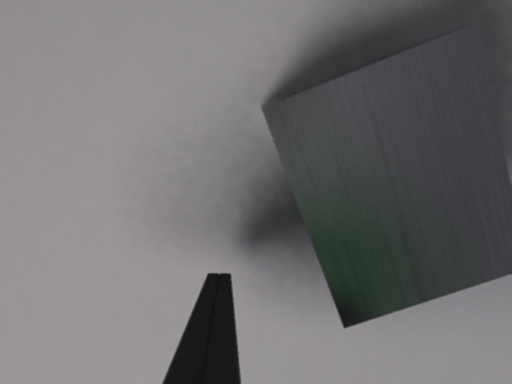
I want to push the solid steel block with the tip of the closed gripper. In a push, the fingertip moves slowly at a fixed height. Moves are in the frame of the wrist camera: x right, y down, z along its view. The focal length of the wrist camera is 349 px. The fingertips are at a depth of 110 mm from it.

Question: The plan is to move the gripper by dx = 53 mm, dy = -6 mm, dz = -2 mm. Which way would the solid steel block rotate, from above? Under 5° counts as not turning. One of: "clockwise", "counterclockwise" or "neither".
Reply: counterclockwise

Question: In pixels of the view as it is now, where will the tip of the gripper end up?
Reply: (390, 264)

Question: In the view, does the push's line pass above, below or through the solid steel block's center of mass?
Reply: Below it
